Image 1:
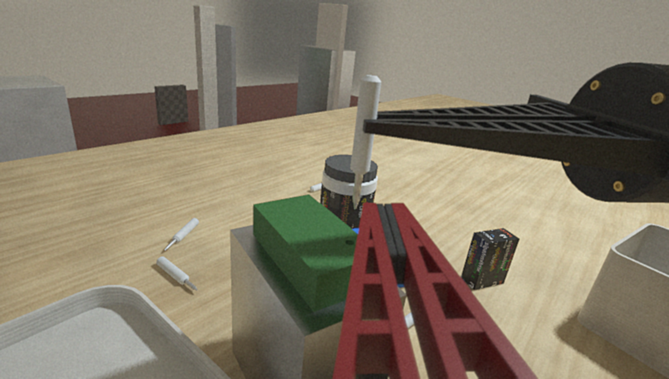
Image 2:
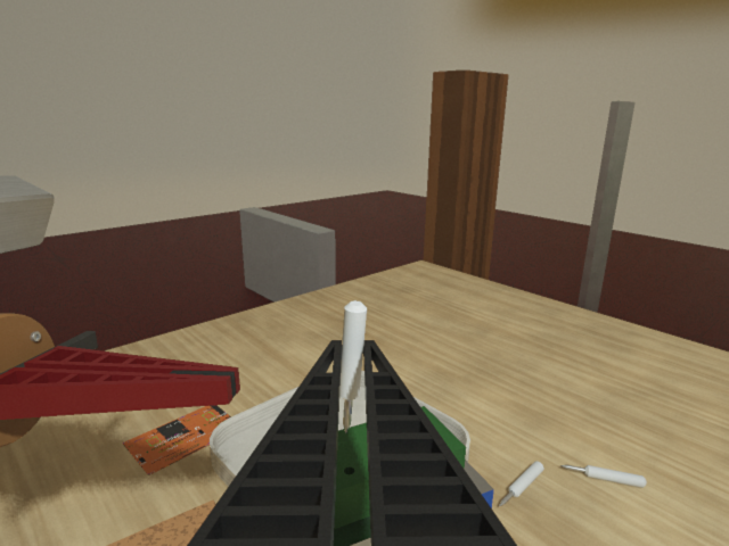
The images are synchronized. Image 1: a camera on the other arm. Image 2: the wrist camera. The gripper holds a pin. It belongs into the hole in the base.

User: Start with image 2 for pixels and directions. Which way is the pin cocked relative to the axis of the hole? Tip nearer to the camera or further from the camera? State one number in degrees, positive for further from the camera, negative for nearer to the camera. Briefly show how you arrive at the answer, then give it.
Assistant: If it were straight, the pin would be seen about 53° from end-on
It's seen about 52° from end-on
Its tail end leans 53 - 52 = 1° nearer to the camera, so its tip points further from the camera
So: 1

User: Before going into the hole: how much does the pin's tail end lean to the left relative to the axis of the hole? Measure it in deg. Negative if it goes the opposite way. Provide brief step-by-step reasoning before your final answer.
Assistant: Tip at [346, 433]
50 mm back along its center line: [354, 328]
If it were straight, that would be at [345, 328]
The difference has a component of 8.4 px to the right
At about 2.51 px/mm, that's 8.4 / 2.51 = 3.3 mm
Its tail end leans asin(3.3 / 50) = 4° that way, so its tip points to the left
So: -4

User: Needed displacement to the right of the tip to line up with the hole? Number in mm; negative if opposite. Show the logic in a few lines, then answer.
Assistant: Tip at [346, 433], hole at [349, 470]
Gap along the axis ≈ 19.8 mm
Pushed straight in, it lands at [346, 470]
Its miss has a component of 3.2 px to the left
Scale that way ≈ 2.25 px/mm
Offset = 3.2 / 2.25 = 1.4 mm
So: 1.4

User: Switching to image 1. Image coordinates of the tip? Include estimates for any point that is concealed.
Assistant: [354, 208]

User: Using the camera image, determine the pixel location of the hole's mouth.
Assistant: [349, 242]

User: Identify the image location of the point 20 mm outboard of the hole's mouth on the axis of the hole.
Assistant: [354, 207]

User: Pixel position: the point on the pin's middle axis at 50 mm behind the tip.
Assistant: [368, 102]

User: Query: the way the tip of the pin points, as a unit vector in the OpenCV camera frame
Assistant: [-0.09, 0.93, 0.35]

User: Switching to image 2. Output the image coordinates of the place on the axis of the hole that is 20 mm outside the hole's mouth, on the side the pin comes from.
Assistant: [349, 433]

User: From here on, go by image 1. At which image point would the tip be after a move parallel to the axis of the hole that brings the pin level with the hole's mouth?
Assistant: [350, 244]
